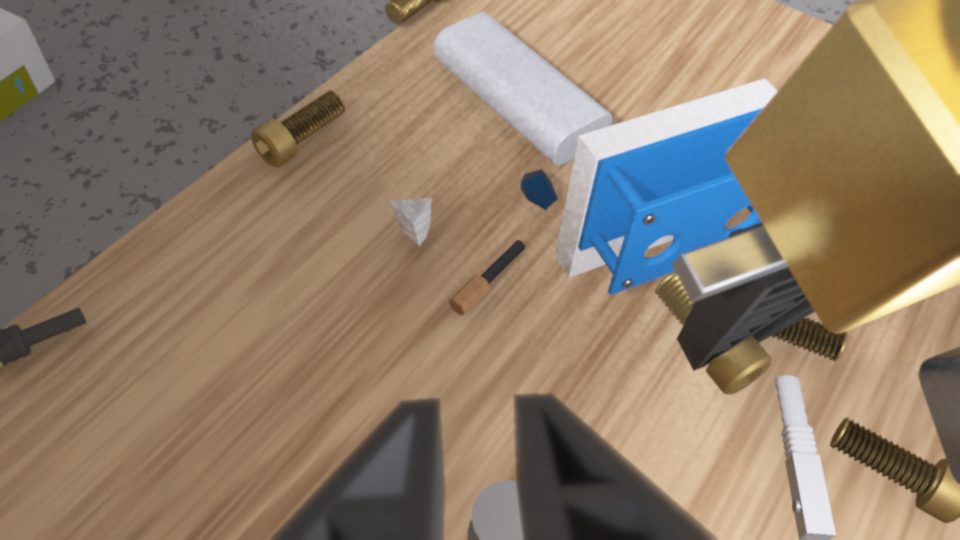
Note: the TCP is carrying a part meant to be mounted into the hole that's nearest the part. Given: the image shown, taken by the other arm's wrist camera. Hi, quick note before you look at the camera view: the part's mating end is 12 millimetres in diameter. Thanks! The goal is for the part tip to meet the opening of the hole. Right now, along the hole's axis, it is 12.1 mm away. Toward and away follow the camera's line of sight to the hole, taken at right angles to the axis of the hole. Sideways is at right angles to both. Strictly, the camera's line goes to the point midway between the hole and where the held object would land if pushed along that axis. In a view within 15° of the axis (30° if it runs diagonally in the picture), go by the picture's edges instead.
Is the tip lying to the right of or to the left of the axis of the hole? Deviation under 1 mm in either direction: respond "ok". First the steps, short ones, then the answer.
Tip at (668, 282), hole at (661, 250)
Gap along the axis ≈ 12.1 mm
Pushed straight in, it lands at (649, 256)
Its miss has a component of 13.5 px left
Scale that way ≈ 2.94 px/mm
Offset = 13.5 / 2.94 = 4.6 mm
=> Left
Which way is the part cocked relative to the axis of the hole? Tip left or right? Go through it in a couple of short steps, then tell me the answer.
Tip at (668, 282)
30 mm back along its center line: (726, 350)
If it were straight, that would be at (719, 352)
The difference has a component of 6.3 px right
At about 3.19 px/mm, that's 6.3 / 3.19 = 2.0 mm
Its rear end leans asin(2.0 / 30) = 4° that way, so its tip points left
=> Left
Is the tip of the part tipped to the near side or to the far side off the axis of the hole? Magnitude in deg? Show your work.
Tip at (668, 282)
30 mm back along its center line: (726, 350)
If it were straight, that would be at (719, 352)
The difference has a component of 2.5 px to the far side
At about 0.98 px/mm, that's 2.5 / 0.98 = 2.6 mm
Its rear end leans asin(2.6 / 30) = 5° that way, so its tip points to the near side
=> 5° to the near side
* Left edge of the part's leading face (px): (654, 292)
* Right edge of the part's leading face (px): (682, 271)
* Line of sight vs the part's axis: 71°
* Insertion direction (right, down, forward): [-0.42, -0.74, 0.52]
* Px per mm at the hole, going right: 2.9
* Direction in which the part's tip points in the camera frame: [-0.51, -0.73, 0.46]
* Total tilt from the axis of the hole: 6°
